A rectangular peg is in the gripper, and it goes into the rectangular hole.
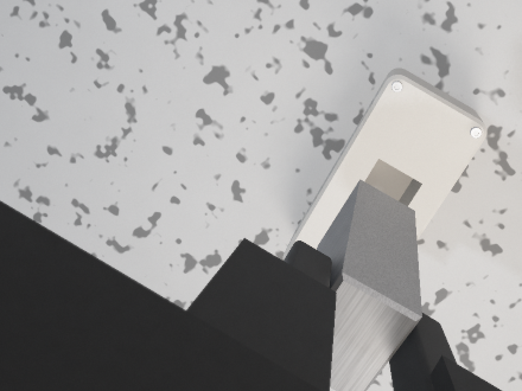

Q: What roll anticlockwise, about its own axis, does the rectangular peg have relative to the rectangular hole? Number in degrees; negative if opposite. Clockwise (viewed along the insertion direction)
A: -1
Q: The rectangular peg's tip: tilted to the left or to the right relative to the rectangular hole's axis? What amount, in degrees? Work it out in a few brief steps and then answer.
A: Tip at [365, 227]
50 mm back along its center line: [353, 315]
If it were straight, that would be at [350, 305]
The difference has a component of 4.6 px to the right
At about 3.68 px/mm, that's 4.6 / 3.68 = 1.2 mm
Its rear end leans asin(1.2 / 50) = 1° that way, so its tip points to the left
Answer: 1 degree left
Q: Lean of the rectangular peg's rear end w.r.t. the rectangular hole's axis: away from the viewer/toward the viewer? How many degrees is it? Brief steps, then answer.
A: Tip at [365, 227]
50 mm back along its center line: [353, 315]
If it were straight, that would be at [350, 305]
The difference has a component of 9.6 px away from the viewer
At about 3.27 px/mm, that's 9.6 / 3.27 = 2.9 mm
Its rear end leans asin(2.9 / 50) = 3° that way, so its tip points toward the viewer
Answer: 3 degrees away
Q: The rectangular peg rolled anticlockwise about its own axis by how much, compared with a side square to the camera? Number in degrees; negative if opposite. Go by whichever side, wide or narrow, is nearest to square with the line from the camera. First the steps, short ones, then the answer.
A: Across its tip, its midline runs from [341, 213] to [389, 240]
Square to the camera, that would run from [338, 223] to [393, 231]
So it's rolled about 23° clockwise
Answer: -23
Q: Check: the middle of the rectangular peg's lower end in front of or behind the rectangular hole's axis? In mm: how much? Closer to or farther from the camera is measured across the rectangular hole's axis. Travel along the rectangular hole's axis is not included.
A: 6.9 mm in front
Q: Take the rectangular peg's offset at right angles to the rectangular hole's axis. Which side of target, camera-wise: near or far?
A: Near.
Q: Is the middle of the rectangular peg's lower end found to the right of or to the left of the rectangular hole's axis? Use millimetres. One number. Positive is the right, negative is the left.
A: -5.3
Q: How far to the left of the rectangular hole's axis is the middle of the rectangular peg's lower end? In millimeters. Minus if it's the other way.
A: 5.3
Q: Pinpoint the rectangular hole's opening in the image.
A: [382, 199]
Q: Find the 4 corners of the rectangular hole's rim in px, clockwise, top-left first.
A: [378, 158], [422, 183], [387, 238], [344, 214]
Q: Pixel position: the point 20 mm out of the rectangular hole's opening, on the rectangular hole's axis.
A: [380, 216]
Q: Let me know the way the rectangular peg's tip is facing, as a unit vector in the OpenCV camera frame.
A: [0.10, -0.26, 0.96]
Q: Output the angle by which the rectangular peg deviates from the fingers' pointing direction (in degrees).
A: 15
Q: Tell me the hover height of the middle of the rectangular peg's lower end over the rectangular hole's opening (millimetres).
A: 47.5
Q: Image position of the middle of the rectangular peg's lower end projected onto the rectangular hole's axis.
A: [376, 246]
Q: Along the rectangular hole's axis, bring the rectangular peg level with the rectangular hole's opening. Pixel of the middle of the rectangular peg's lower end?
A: [373, 183]
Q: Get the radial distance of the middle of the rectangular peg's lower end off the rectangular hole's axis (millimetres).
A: 8.7
